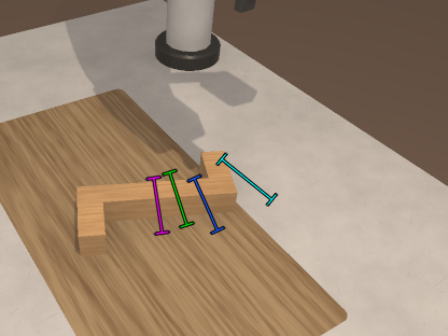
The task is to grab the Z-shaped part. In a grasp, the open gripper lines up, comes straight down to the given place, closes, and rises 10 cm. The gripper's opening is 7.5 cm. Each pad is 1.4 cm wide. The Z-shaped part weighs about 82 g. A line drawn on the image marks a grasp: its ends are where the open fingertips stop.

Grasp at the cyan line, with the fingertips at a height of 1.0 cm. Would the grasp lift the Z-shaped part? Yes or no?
No
